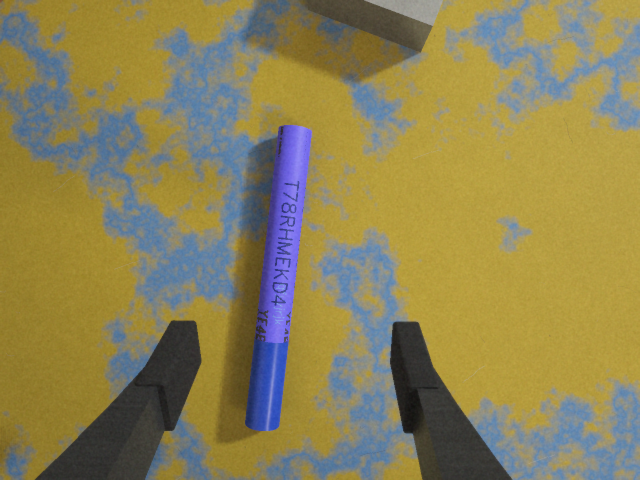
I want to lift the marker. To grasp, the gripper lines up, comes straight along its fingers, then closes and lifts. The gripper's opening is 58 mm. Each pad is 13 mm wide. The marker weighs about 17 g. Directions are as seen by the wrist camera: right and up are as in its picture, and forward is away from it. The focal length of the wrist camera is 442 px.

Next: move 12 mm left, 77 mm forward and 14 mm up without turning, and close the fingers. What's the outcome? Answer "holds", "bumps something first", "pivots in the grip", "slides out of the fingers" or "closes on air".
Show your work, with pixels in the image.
Open fingertips: (217, 275) and (338, 275)
Their height above the table: 7 mm
Way in: clear.
The fingers overlap it by 12 mm from their tips.
Width at the pads: 16 mm
Once gripped, the pads press on it about 10° from head-on.
Weight: about 17 g
Center of mass: (278, 276)
The pads can hold that.
Answer: holds

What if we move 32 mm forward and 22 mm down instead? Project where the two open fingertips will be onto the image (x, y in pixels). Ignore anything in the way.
(222, 380) and (377, 382)

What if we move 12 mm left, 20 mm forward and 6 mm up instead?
(180, 312) and (347, 313)
